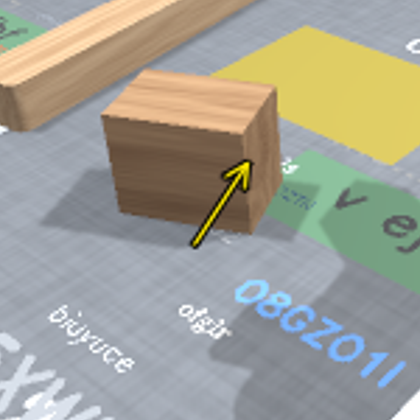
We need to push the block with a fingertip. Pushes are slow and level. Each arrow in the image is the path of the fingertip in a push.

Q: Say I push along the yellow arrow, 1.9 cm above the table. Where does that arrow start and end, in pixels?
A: From (194, 244) to (247, 163)

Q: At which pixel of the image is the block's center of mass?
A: (196, 149)

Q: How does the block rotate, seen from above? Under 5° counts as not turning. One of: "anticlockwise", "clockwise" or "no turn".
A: anticlockwise
